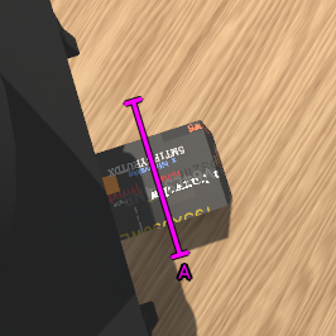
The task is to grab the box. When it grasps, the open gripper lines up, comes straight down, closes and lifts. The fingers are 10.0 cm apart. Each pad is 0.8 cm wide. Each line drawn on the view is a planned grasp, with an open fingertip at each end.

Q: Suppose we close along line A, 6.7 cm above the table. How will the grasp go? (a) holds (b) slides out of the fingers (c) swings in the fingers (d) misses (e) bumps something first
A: a
